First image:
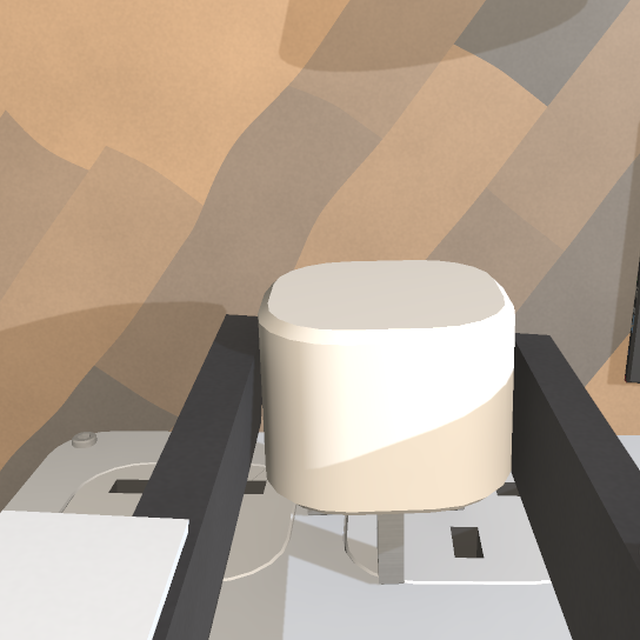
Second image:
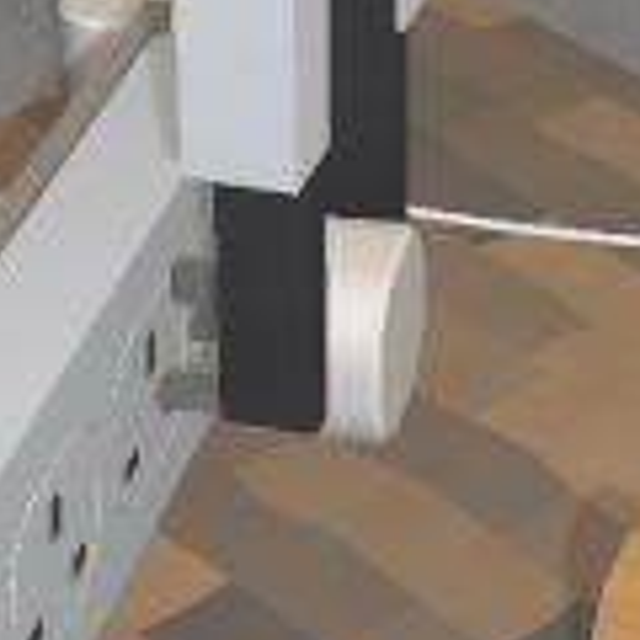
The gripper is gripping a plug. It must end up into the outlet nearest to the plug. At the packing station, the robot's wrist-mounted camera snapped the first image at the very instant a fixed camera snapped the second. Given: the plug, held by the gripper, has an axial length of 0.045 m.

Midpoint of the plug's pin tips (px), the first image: [388, 540]
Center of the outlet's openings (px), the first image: [462, 516]
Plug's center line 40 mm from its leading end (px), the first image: [385, 319]
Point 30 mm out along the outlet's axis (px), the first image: [468, 360]
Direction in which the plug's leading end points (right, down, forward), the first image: [0.01, 0.97, 0.23]
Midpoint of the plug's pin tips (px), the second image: [175, 313]
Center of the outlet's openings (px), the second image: [151, 388]
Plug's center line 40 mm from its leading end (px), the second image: [378, 331]
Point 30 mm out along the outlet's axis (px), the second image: [304, 408]
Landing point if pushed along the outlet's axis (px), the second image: [173, 313]
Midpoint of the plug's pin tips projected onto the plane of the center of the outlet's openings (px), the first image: [388, 543]

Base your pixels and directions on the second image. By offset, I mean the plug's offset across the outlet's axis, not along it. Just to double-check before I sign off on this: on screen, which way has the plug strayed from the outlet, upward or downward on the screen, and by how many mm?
Upward, 14.2 mm

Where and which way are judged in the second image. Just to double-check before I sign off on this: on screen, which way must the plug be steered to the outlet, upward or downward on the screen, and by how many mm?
Downward, 14.2 mm

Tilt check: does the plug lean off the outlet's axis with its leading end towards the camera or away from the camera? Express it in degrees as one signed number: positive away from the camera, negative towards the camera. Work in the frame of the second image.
-0.3

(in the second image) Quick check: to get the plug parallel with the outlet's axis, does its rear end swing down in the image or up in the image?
Down

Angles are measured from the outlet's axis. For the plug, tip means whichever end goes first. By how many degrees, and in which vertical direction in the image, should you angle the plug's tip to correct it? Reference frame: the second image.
2.2° up

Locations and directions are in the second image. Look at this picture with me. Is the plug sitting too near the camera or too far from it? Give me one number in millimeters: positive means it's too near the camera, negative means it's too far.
-6.5 mm

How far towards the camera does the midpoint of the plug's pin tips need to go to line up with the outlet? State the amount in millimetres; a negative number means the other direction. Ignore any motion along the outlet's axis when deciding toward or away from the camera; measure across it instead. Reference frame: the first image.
-8.9
